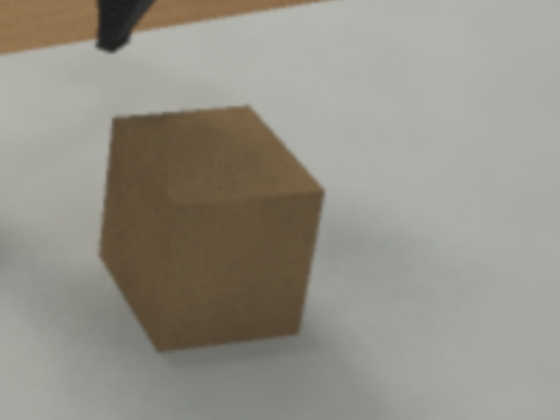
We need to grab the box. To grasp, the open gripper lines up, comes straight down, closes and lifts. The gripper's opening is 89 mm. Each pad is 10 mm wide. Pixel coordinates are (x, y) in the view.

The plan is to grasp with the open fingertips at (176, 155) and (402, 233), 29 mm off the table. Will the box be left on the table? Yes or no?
Yes
